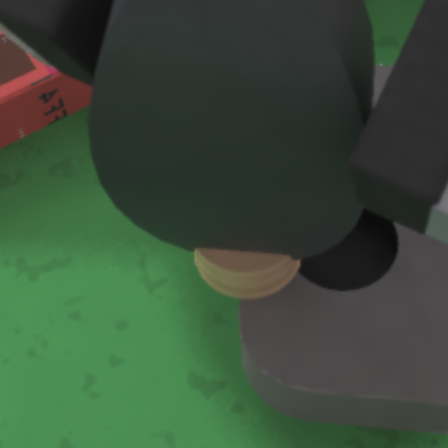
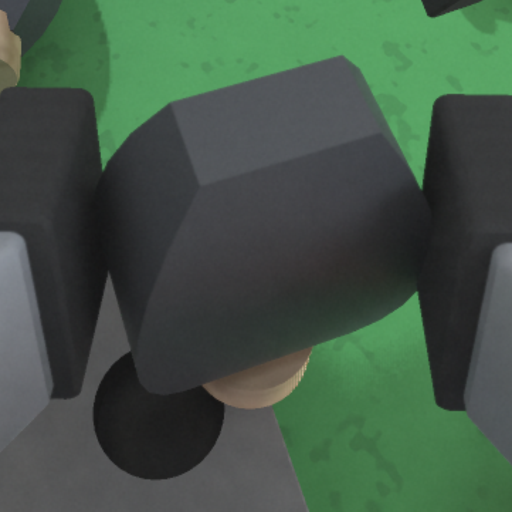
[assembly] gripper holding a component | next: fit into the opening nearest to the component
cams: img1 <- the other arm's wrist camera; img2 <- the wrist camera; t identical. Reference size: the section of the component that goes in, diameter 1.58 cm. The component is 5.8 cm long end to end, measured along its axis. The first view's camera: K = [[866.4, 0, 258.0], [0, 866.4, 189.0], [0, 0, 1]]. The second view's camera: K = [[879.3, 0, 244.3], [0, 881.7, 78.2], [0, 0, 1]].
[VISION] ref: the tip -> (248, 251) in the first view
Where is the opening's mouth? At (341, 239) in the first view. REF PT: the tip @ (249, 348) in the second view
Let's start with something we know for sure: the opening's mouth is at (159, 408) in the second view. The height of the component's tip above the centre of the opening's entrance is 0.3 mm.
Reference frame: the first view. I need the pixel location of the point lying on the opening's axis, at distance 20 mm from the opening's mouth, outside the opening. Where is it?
(350, 163)
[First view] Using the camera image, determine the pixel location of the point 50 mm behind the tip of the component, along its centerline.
(229, 13)
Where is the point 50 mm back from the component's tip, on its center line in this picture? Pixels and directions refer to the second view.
(269, 167)
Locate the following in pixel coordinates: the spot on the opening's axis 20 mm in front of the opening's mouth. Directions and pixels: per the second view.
(150, 364)
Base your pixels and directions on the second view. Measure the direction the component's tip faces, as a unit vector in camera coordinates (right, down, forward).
[-0.03, 0.56, 0.83]
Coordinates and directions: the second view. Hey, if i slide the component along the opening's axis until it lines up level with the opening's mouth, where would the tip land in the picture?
(249, 348)
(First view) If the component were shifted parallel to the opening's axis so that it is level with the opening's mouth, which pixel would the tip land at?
(248, 252)
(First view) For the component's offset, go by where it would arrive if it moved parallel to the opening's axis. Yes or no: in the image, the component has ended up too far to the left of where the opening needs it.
Yes
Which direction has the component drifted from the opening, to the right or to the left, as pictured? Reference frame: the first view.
It has drifted to the left.
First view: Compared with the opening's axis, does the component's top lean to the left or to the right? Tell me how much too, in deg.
0°
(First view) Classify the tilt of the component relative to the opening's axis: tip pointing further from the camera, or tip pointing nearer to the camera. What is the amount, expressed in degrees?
Further, 1°
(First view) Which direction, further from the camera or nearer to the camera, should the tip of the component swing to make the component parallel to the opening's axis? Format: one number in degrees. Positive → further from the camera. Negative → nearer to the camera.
-1
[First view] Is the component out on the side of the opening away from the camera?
No
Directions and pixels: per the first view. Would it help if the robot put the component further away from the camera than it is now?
Yes
